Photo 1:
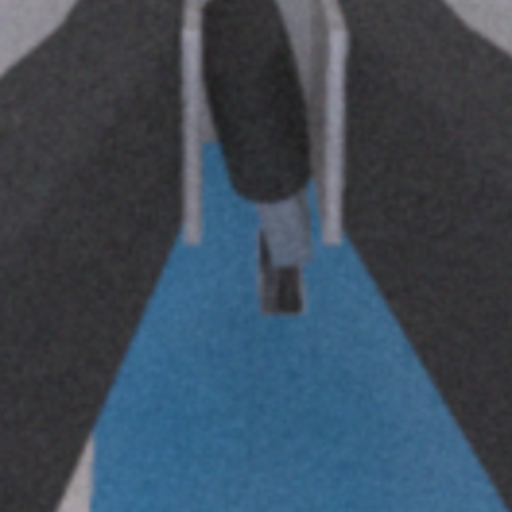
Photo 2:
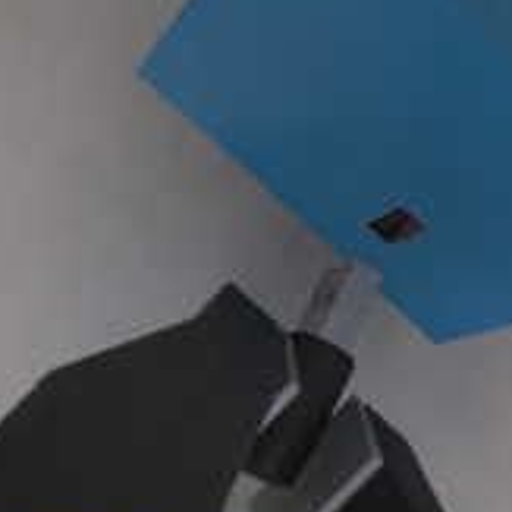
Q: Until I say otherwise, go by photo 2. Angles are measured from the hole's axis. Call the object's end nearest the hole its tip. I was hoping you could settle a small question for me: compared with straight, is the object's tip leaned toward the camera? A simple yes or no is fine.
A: Yes
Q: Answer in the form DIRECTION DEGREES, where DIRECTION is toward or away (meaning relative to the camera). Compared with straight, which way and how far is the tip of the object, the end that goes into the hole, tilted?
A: toward 7
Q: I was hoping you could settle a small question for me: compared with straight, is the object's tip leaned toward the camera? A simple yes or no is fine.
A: Yes
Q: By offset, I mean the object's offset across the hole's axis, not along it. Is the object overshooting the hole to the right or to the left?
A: left
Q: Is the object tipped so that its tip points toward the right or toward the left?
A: Its tip points toward the left.
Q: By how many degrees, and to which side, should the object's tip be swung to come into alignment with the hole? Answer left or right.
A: 11 degrees, right
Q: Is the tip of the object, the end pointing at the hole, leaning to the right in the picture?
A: No
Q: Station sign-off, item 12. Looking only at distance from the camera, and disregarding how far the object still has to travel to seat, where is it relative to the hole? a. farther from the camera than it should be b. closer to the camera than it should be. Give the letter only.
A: b
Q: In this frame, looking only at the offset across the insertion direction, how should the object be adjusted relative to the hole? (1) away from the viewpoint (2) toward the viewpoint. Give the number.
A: 1
